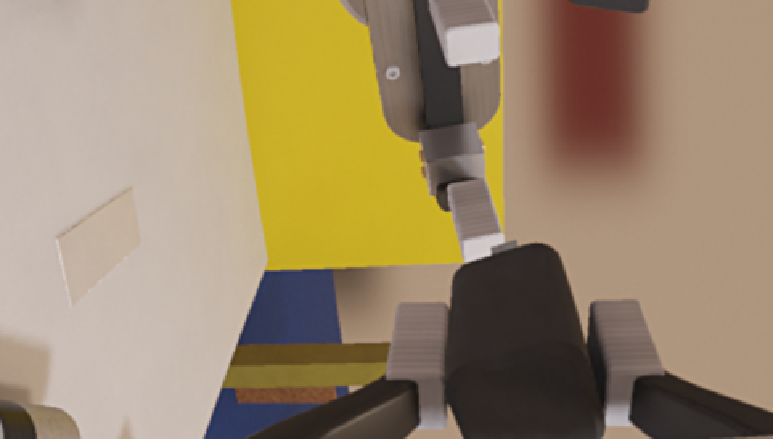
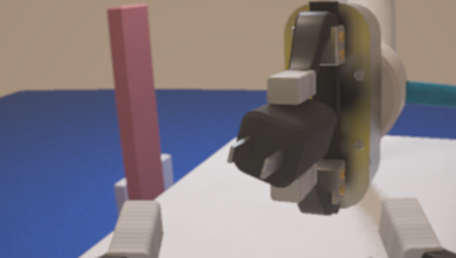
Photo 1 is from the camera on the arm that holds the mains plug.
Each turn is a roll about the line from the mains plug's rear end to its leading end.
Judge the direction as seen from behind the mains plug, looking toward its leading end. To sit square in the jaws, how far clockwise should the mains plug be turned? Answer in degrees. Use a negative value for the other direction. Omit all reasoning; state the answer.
18
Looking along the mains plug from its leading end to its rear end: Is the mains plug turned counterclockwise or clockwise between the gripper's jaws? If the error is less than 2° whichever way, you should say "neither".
clockwise
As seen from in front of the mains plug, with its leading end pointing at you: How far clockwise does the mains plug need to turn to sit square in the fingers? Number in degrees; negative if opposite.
-18
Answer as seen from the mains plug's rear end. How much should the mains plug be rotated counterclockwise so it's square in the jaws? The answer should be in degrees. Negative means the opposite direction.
-18
